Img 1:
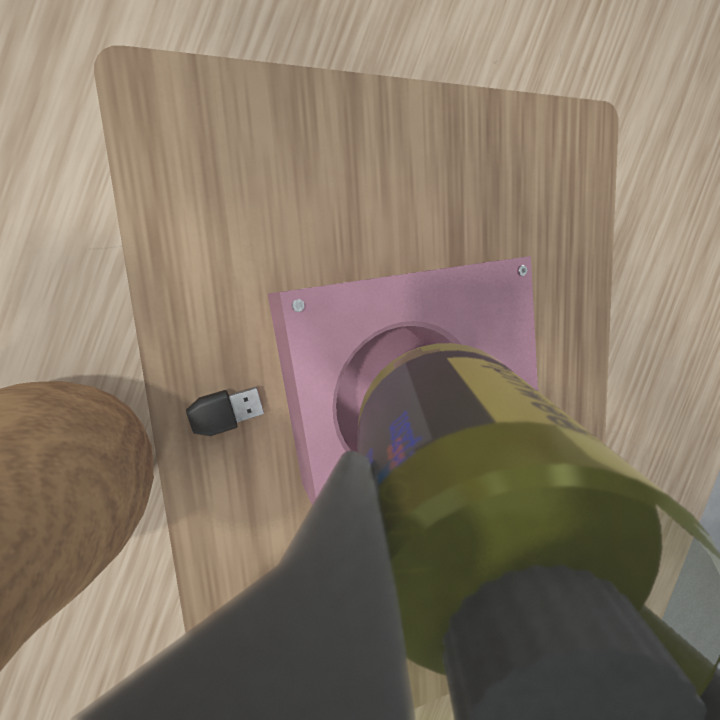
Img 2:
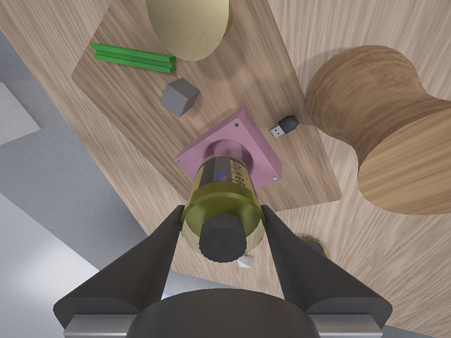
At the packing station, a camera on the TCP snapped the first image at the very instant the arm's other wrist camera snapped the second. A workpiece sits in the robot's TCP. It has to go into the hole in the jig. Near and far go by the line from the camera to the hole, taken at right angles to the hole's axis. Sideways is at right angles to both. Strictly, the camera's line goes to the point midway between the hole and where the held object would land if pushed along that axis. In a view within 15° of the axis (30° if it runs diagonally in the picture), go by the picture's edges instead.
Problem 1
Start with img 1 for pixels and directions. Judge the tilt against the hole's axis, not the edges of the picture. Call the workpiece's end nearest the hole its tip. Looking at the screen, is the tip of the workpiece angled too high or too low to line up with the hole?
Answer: Too high
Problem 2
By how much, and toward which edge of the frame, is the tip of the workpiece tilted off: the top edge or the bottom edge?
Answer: 15° toward the top edge
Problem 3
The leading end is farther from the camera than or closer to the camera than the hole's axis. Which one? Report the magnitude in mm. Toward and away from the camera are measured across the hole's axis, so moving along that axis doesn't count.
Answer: Closer, 1.9 mm
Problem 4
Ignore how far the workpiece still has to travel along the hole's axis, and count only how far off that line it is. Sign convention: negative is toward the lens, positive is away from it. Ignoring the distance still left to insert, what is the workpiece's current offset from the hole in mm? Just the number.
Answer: -1.9
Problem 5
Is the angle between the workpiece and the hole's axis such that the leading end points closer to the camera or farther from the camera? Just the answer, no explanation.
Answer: Farther
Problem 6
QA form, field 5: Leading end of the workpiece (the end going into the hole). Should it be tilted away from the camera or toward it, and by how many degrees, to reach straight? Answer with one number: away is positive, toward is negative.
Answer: -15°
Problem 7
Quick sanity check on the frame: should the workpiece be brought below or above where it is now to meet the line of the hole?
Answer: Above
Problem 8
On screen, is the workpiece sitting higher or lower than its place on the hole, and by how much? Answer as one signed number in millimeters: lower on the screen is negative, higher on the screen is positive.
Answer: -1.5 mm
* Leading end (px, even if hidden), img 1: [441, 423]
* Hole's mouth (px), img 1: [410, 401]
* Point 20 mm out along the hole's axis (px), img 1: [435, 415]
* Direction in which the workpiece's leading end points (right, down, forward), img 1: [0.02, -0.25, 0.97]
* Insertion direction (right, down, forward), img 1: [-0.33, -0.14, 0.93]
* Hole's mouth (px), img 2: [227, 163]
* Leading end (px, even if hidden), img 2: [222, 177]
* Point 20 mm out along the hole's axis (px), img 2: [223, 173]
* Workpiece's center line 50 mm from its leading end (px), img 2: [222, 203]
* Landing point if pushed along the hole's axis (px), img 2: [228, 162]
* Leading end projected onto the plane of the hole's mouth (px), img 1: [404, 403]
